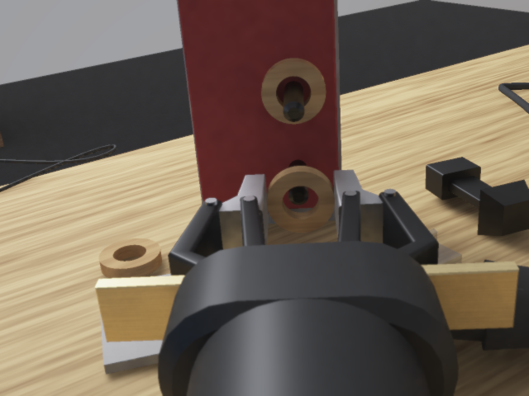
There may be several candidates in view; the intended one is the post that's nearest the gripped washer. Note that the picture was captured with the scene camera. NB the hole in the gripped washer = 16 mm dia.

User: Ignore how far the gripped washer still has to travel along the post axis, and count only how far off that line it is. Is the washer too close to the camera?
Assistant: Yes.
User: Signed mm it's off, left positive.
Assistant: -1 mm
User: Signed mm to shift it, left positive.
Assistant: 1 mm
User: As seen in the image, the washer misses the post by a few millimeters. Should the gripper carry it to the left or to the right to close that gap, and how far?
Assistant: To the left, 1 mm
